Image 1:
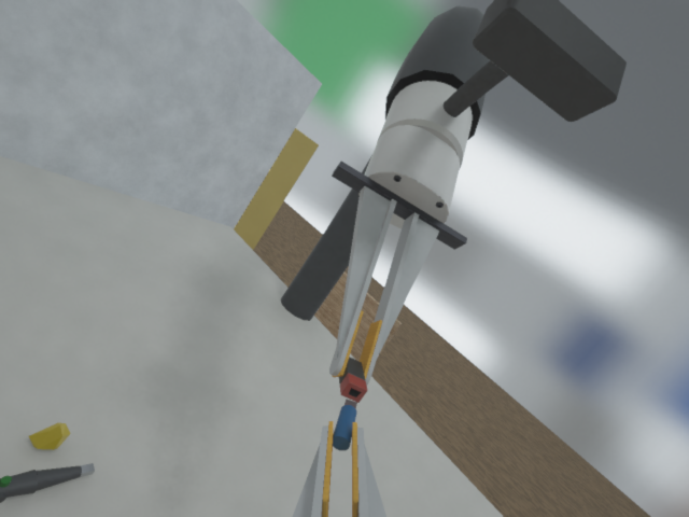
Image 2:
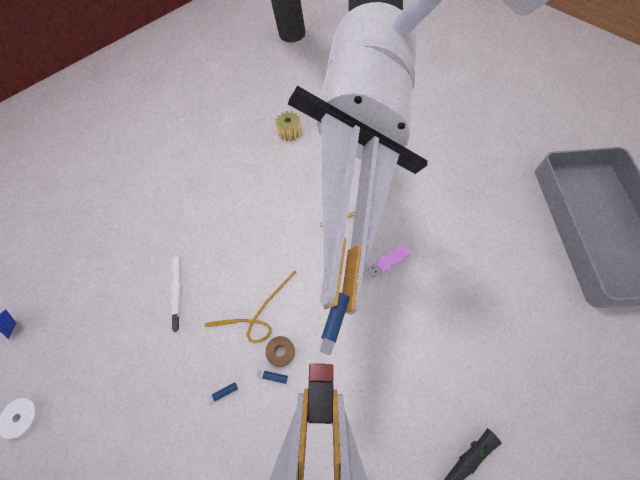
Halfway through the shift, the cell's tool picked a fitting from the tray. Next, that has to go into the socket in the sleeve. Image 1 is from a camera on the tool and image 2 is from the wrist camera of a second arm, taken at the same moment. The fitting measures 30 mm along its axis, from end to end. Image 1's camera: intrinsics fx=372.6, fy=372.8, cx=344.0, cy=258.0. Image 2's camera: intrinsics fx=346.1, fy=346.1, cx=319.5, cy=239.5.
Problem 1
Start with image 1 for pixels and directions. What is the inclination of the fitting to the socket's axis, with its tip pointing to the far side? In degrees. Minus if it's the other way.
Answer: 12.7
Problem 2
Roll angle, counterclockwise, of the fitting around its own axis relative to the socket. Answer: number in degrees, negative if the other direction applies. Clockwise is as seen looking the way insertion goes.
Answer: 16.5
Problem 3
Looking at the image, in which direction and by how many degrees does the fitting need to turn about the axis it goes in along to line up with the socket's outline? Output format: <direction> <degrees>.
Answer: clockwise 16.5
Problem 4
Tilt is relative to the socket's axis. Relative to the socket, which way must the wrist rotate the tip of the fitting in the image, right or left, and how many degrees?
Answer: Left, 12.1 degrees
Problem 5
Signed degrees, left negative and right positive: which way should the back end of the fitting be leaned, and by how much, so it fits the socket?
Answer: +12.1°
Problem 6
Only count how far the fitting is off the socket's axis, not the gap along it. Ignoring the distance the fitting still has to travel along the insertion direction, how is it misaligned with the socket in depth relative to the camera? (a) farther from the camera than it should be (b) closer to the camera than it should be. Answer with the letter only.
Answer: a
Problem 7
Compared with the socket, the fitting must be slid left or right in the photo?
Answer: Right
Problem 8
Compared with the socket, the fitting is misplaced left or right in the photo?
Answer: Left
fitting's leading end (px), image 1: [350, 403]
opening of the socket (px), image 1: [354, 393]
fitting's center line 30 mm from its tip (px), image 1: [340, 443]
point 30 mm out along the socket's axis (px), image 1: [362, 440]
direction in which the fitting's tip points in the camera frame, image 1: [0.15, -0.15, 0.98]
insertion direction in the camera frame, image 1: [-0.09, -0.33, 0.94]
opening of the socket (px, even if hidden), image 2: [321, 365]
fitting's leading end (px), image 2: [324, 352]
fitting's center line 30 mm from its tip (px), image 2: [342, 295]
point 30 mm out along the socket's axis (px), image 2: [322, 303]
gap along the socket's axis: 6 mm
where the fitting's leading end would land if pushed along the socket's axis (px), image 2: [324, 366]
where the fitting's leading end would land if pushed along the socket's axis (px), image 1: [349, 395]
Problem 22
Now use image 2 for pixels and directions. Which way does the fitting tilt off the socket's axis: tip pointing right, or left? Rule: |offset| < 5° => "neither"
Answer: left
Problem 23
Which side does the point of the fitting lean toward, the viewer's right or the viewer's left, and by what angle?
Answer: The viewer's left, 17.3°
